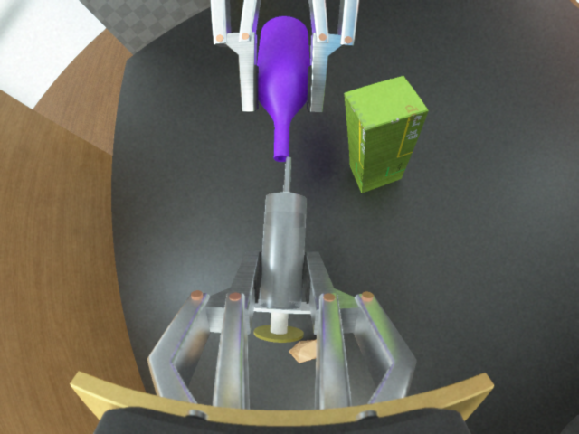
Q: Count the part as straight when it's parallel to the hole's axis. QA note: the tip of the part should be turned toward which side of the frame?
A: Left
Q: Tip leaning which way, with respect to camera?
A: Toward the camera.
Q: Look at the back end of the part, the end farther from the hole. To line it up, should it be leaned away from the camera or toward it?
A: Toward it
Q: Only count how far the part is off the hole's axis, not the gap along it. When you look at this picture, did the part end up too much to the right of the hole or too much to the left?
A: right
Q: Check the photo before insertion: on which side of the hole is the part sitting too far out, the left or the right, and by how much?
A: The right, 4.1 mm
